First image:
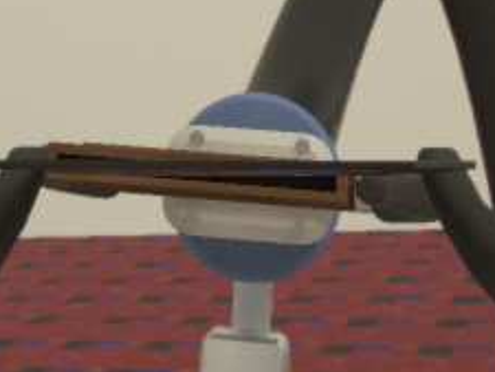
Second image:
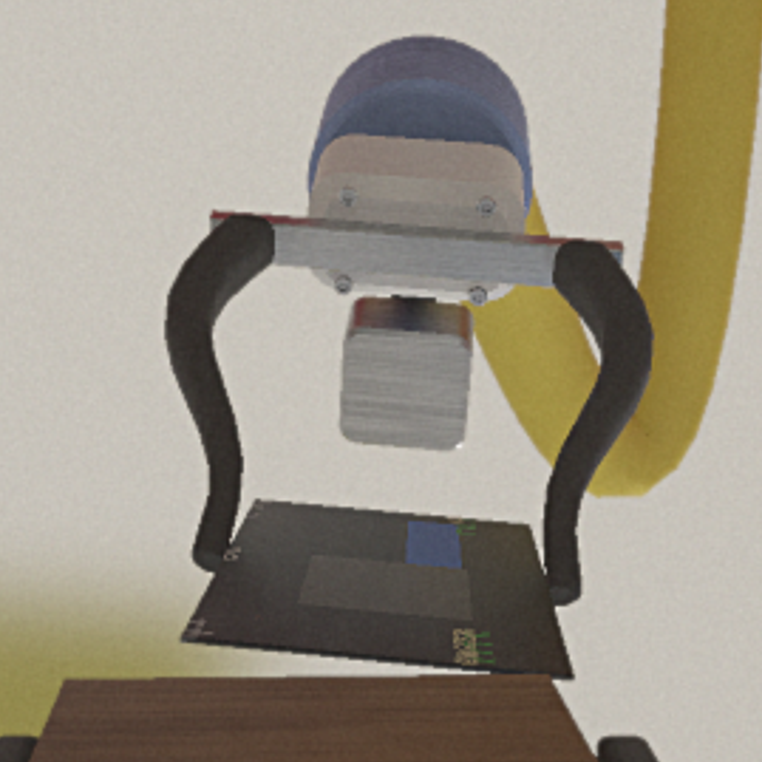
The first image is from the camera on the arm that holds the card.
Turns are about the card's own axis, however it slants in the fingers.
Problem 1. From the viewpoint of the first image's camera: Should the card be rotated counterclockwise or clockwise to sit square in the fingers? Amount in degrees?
0°
